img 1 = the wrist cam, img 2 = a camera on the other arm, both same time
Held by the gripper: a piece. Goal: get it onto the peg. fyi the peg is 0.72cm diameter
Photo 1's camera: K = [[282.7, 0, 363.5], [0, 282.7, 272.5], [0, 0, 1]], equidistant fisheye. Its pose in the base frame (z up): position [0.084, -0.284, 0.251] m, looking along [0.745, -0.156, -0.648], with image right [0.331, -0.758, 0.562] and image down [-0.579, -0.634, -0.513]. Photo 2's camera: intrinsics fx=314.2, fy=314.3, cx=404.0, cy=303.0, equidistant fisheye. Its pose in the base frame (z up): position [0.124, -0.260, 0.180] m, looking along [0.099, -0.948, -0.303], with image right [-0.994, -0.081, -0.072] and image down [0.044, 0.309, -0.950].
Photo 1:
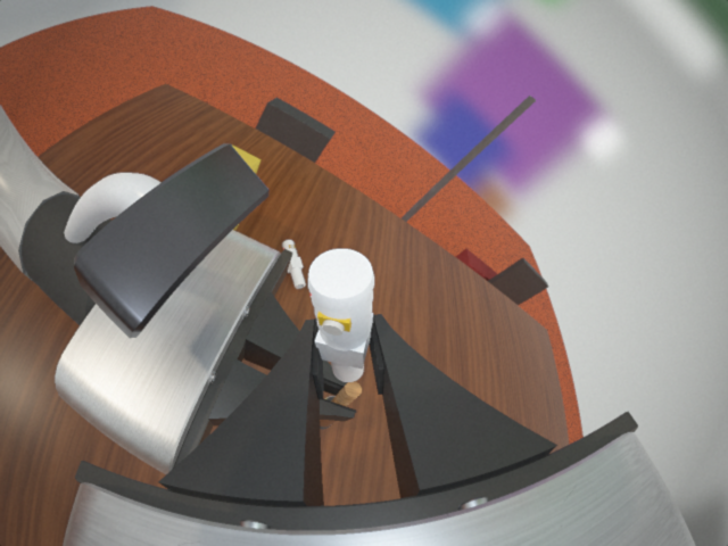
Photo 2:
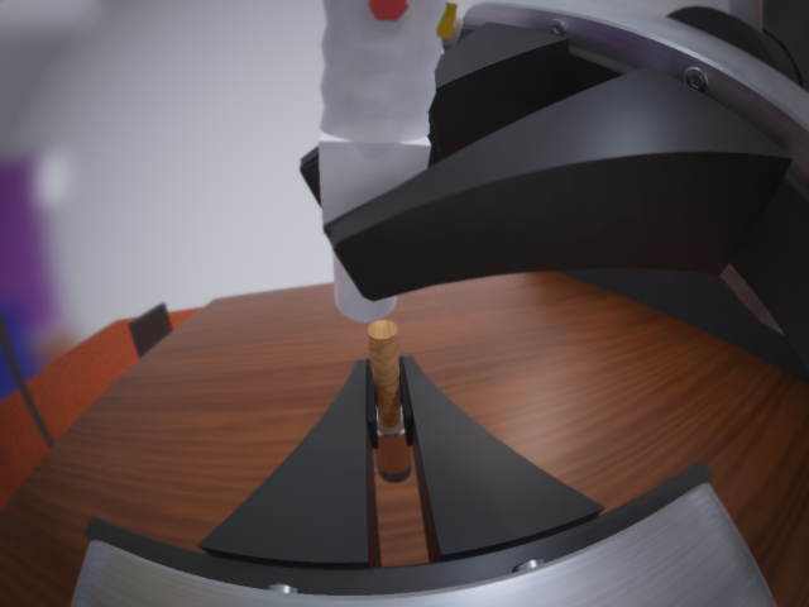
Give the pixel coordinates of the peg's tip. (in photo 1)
[353, 389]

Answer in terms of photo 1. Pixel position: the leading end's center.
[348, 367]

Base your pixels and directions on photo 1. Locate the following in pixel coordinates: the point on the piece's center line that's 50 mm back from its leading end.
[342, 294]

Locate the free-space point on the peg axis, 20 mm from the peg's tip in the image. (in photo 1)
[369, 373]

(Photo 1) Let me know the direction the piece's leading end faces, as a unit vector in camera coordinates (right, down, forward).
[-0.02, 0.62, 0.78]

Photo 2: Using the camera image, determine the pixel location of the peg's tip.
[382, 329]

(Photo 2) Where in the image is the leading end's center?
[365, 299]

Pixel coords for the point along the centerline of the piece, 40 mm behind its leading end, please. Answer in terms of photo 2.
[378, 79]

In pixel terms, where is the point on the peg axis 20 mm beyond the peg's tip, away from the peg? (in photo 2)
[376, 251]

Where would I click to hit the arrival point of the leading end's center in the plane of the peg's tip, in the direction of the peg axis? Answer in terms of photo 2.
[371, 348]

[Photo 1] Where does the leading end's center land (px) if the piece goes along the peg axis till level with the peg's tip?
[339, 378]

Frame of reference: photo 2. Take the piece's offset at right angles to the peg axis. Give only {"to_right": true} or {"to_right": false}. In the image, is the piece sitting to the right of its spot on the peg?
{"to_right": false}

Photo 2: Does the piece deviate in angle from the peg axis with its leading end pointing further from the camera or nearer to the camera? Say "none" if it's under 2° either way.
further

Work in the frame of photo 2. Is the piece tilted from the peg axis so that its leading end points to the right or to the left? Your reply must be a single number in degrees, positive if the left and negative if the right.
+5.4

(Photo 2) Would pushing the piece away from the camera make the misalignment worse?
No

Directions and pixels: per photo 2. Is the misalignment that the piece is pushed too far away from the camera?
No
